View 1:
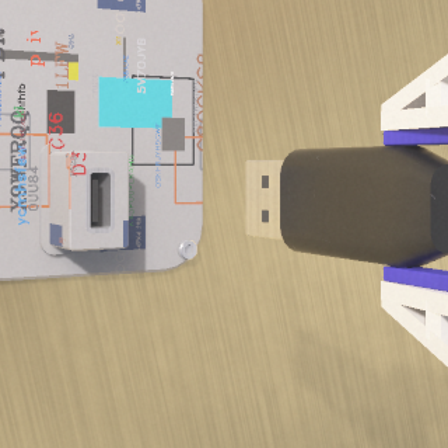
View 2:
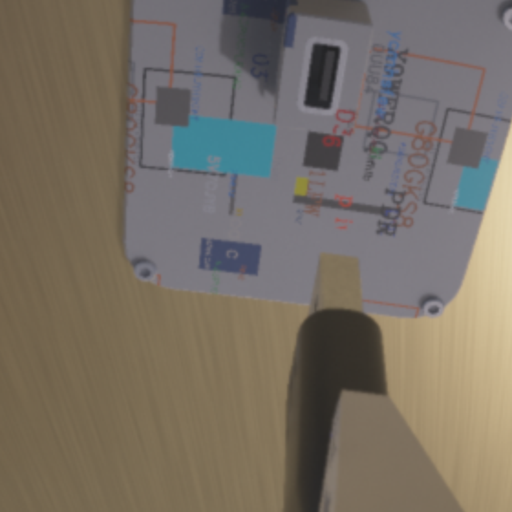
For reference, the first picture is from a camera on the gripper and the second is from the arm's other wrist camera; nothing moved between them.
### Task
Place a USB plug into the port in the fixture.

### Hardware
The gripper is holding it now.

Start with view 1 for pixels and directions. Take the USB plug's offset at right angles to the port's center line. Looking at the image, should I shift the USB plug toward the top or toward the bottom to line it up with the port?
Shift it toward the bottom of the image.
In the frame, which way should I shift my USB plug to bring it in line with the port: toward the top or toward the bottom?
bottom
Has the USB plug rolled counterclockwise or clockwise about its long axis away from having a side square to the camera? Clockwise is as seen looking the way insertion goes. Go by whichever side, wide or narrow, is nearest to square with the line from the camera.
counterclockwise
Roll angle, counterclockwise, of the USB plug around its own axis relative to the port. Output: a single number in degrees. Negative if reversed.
0
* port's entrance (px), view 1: [100, 200]
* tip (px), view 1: [256, 197]
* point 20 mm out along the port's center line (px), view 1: [139, 204]
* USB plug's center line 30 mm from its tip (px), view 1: [388, 205]
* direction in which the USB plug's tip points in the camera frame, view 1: [-0.42, 0.00, 0.91]
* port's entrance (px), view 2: [322, 76]
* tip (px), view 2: [330, 295]
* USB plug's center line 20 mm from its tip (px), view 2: [334, 413]
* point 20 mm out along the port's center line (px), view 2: [325, 123]
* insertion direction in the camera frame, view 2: [0.09, -0.73, 0.68]
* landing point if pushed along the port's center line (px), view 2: [319, 90]
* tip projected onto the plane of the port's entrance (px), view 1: [100, 188]
